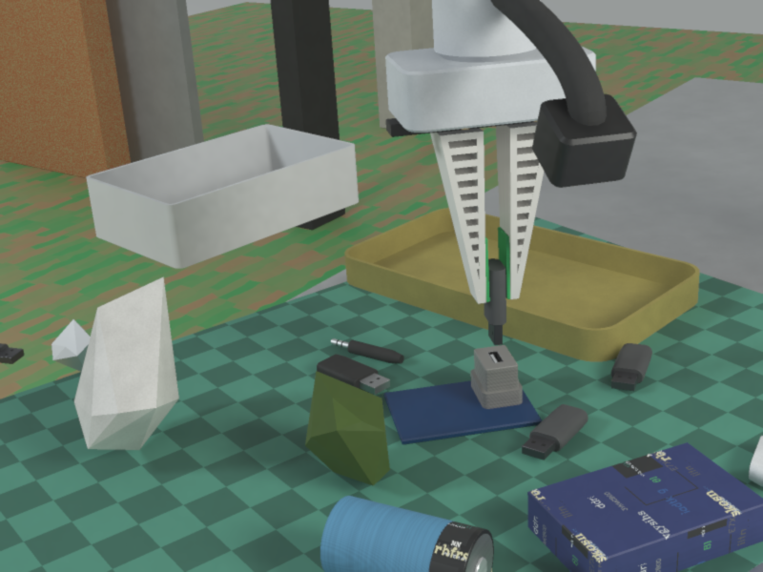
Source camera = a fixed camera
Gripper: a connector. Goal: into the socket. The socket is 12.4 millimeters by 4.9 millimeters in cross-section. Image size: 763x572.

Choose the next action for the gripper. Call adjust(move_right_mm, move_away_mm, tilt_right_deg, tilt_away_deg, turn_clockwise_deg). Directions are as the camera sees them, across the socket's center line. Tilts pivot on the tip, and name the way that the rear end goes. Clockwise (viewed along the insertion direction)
adjust(-0.2, 0.1, 0, 0, 0)

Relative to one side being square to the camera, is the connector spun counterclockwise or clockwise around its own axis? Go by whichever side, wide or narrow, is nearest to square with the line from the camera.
counterclockwise
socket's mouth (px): (495,356)
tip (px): (495,340)
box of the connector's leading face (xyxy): [488, 334, 502, 345]
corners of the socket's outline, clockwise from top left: (487,352), (496,351), (503,361), (494,362)
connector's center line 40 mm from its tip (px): (494,268)
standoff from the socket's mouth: 9.7 mm
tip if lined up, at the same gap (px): (495,340)
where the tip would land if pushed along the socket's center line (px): (495,356)
